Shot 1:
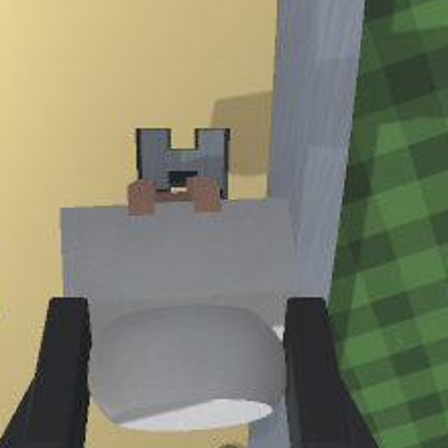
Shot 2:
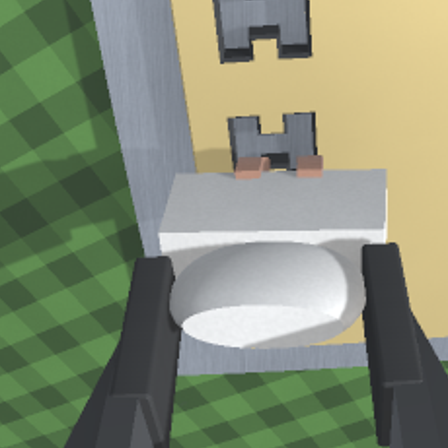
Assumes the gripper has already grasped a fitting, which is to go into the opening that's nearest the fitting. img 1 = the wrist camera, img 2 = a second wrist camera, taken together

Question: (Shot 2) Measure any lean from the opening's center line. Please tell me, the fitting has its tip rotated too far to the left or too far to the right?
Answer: Too far to the right.
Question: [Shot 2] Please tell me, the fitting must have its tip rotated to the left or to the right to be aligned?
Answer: To the left.
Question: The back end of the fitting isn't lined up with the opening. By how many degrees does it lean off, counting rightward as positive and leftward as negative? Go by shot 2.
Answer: -4.9°
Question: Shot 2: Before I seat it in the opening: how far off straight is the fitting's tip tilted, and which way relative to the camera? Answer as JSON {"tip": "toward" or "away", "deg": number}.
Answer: {"tip": "away", "deg": 8.5}
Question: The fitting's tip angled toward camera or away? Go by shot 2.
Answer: away
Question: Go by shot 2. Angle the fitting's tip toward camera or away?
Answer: toward
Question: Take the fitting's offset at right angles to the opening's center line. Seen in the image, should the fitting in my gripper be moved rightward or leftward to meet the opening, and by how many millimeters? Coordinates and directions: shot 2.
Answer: Leftward, 2 mm
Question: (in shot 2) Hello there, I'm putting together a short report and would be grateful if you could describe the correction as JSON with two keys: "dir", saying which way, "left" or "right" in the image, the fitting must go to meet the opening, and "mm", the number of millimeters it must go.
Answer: {"dir": "left", "mm": 2}
